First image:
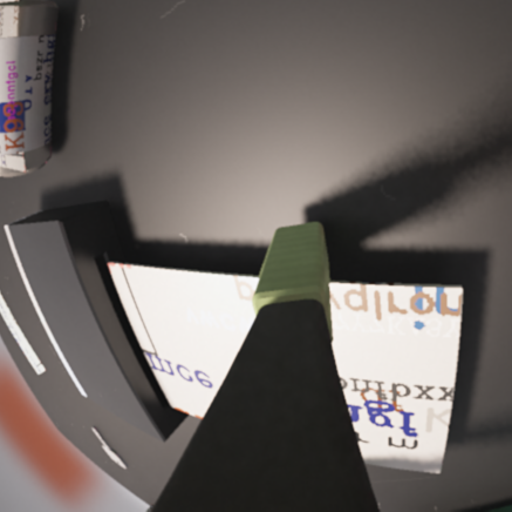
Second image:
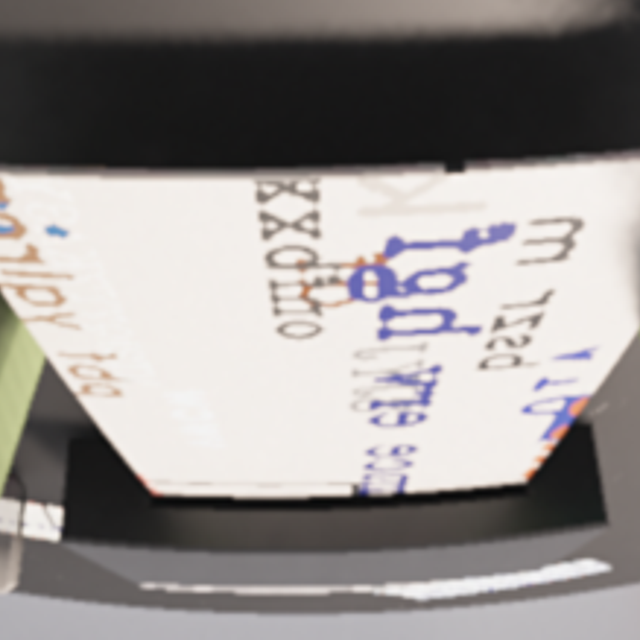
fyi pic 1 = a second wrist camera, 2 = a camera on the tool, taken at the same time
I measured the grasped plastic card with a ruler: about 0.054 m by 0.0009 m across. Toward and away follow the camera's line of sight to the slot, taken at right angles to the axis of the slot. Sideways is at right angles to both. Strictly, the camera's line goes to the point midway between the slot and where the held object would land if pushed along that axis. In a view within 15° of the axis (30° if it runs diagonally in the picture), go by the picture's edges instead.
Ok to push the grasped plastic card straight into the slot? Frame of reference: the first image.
Yes. It's lined up and straight, so guide it straight in.
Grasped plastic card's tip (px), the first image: (141, 343)
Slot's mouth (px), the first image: (134, 340)
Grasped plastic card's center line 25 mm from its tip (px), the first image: (201, 362)
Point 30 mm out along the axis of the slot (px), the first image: (204, 362)
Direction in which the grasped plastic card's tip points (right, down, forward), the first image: [-0.93, 0.00, 0.37]
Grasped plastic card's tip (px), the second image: (340, 491)
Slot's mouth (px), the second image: (338, 496)
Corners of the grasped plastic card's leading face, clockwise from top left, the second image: (164, 486), (514, 476), (515, 481), (163, 492)
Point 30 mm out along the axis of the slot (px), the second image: (333, 446)
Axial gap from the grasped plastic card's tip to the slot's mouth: 3 mm
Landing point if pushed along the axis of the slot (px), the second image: (340, 495)
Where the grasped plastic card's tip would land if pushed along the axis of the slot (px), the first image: (135, 341)
